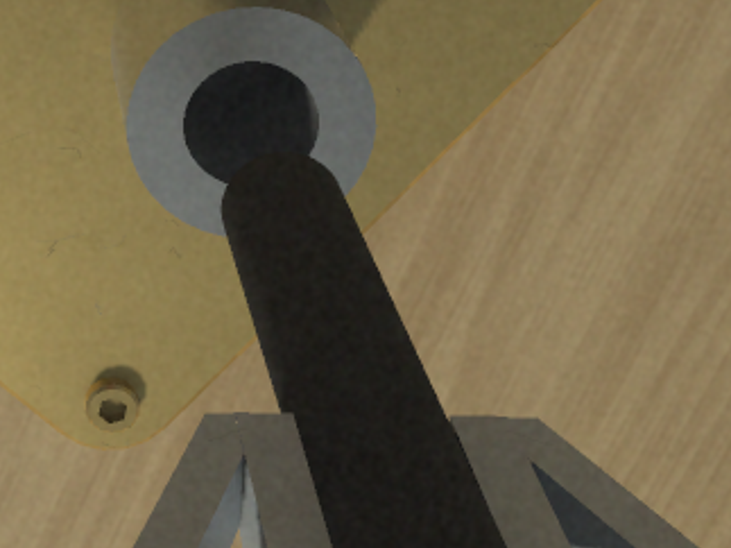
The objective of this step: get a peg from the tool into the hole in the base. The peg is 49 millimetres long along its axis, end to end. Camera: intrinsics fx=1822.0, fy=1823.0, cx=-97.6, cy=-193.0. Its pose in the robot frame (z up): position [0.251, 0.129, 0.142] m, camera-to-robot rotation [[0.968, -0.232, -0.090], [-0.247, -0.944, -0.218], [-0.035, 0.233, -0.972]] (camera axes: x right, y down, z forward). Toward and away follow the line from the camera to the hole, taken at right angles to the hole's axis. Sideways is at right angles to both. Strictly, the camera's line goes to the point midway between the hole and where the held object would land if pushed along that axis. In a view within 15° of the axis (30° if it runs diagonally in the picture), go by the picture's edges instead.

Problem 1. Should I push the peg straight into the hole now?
Yes. It's lined up and straight, so push it straight in.

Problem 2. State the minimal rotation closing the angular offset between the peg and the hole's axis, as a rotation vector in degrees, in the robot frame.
[0, 0, 0]

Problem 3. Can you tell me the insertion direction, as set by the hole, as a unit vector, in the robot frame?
[0.00, 0.00, -1.00]

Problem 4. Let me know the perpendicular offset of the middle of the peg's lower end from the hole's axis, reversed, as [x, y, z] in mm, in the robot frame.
[0.0, 0.0, 0.0]
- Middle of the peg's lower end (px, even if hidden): (279, 200)
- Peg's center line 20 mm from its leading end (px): (340, 359)
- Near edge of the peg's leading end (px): (265, 163)
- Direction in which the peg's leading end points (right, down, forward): [0.03, -0.23, 0.97]
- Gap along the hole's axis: 12.5 mm
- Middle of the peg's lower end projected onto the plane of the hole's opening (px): (250, 124)
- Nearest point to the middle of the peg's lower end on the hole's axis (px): (279, 200)
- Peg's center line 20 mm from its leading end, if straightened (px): (339, 359)
